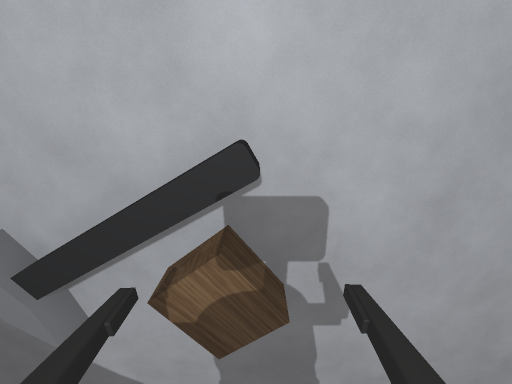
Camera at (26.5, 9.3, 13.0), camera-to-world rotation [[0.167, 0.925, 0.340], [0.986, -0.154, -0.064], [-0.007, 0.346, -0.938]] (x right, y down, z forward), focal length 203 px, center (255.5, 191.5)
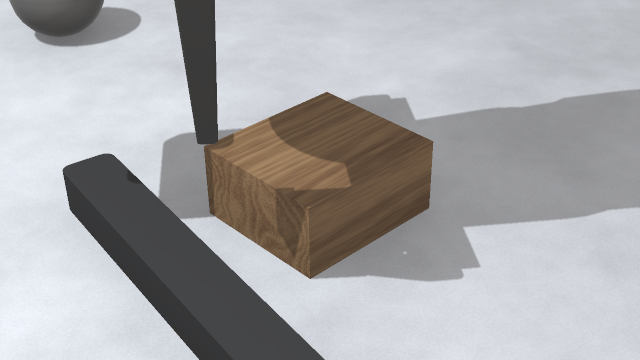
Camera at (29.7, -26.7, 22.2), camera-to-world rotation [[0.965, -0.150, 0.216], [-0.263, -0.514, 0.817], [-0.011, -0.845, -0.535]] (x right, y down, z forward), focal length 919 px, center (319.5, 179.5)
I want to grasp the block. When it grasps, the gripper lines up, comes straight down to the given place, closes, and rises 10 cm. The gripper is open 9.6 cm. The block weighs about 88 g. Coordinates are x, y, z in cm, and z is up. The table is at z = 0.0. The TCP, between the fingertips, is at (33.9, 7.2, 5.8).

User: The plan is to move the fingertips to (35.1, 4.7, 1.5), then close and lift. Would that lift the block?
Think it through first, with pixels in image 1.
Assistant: Open fingertips: (144, 260) and (282, 257)
Their height above the table: 1.5 cm
Way in: clear.
The fingers overlap it by 1.8 cm from their tips.
They meet a corner or a slope.
That's too steep for friction to hold.
Answer: No
